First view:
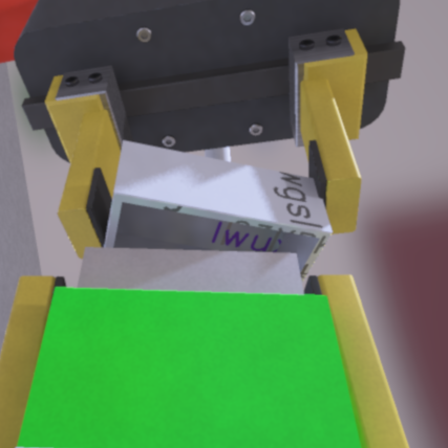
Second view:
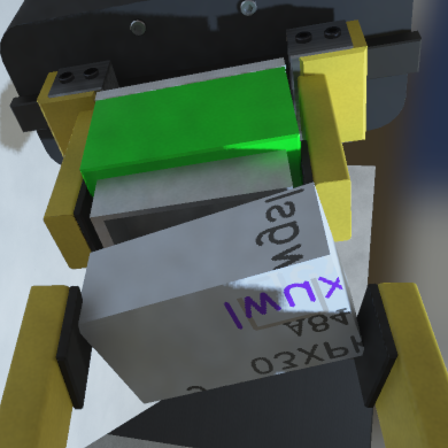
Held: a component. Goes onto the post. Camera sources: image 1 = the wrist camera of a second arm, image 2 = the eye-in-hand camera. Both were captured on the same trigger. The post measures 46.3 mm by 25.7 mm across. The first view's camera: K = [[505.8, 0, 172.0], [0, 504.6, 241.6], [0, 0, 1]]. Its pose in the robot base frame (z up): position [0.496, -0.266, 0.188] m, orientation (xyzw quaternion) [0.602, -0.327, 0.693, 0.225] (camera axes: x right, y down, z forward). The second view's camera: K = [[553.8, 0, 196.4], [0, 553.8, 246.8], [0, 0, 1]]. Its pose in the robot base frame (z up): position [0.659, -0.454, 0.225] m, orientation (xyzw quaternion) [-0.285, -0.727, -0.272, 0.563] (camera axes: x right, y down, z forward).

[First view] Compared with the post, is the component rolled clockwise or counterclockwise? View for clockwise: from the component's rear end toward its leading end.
counterclockwise
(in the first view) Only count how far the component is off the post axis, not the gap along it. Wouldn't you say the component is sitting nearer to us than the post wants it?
Yes
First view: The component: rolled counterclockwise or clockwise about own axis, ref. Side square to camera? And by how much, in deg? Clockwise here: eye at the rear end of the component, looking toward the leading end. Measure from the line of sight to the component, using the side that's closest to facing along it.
16° counterclockwise
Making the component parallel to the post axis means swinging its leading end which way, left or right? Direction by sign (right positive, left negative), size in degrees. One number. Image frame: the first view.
0
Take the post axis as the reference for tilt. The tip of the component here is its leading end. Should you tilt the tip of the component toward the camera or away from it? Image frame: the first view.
away
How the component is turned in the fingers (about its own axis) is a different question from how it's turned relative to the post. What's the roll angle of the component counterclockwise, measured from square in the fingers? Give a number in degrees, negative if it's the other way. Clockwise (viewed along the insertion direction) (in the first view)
23
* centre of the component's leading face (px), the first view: (208, 259)
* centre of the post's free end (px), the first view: (188, 286)
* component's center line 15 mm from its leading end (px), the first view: (207, 219)
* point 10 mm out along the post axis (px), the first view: (188, 255)
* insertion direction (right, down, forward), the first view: [-0.03, 0.73, -0.69]
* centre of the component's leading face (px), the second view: (221, 266)
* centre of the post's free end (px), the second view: (199, 242)
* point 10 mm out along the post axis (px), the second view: (199, 273)
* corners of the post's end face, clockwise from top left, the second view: (89, 217), (292, 186), (300, 264), (122, 288)
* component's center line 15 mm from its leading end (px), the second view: (222, 316)
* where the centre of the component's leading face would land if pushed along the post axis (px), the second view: (220, 242)
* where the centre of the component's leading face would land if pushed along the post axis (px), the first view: (209, 284)
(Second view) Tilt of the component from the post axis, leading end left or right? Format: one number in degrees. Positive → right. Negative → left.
1
